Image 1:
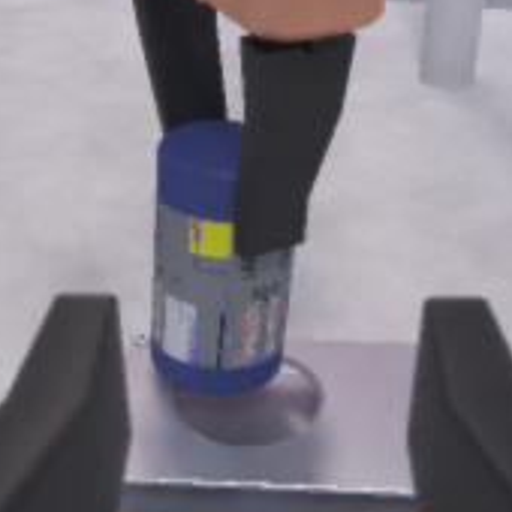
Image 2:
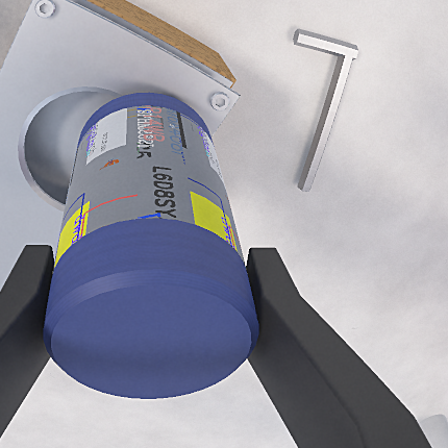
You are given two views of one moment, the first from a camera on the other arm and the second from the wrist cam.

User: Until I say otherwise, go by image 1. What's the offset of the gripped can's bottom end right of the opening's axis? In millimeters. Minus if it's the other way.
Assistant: -11.5

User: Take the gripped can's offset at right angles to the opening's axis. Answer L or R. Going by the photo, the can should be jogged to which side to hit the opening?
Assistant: R

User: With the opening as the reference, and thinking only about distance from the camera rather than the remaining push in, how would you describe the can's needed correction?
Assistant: Closer to the camera

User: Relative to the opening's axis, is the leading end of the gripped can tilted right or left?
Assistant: left

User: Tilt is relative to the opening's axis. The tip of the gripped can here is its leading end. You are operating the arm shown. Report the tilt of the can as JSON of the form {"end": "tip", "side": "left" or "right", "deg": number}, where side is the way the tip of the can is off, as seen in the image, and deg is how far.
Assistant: {"end": "tip", "side": "left", "deg": 5.0}

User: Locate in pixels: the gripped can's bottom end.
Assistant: (215, 359)

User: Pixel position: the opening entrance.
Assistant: (248, 396)

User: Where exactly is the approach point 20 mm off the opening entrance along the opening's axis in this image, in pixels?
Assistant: (248, 351)

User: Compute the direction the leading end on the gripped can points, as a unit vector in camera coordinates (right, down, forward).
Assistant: [-0.07, 0.86, 0.51]

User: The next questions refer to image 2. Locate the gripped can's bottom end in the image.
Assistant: (145, 151)

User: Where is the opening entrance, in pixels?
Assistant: (88, 156)

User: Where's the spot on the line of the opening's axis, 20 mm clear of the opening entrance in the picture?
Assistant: (81, 181)

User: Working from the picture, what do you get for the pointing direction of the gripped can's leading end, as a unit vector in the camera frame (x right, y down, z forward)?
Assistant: [0.00, -0.68, 0.73]

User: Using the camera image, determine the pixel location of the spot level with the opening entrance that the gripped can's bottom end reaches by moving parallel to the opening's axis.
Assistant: (145, 148)

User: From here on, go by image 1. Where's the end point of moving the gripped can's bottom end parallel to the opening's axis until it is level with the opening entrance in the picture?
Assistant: (216, 365)

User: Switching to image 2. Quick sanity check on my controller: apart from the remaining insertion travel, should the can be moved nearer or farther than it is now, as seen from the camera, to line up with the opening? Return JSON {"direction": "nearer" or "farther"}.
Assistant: {"direction": "farther"}

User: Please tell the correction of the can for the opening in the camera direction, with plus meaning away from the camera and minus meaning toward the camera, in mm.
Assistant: +6.8 mm
